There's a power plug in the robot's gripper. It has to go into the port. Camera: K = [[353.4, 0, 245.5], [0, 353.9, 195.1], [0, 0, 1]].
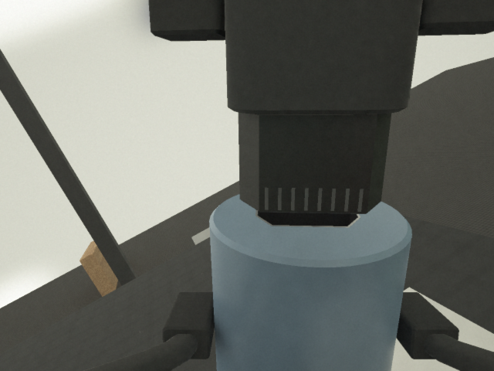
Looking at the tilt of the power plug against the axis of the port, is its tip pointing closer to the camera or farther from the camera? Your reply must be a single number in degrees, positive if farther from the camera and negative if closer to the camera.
0.0
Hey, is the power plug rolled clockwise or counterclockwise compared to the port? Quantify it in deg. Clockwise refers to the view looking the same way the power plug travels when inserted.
0.6° clockwise
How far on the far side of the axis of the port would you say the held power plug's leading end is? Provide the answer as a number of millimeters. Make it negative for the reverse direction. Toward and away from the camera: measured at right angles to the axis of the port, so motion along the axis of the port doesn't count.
-23.1
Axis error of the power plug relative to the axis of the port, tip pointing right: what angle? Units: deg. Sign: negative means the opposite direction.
0.0
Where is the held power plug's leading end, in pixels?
(308, 199)
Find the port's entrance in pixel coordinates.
(306, 214)
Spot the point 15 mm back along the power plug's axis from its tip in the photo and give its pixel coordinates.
(312, 106)
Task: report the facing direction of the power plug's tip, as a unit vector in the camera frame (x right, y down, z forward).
[0.01, 0.95, 0.33]
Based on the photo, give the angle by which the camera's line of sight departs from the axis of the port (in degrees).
68.2
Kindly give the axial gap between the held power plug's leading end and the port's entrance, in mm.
12.0
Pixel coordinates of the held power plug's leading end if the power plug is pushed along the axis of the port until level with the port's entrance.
(305, 262)
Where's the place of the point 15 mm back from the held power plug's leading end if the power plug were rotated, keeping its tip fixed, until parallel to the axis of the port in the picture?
(312, 106)
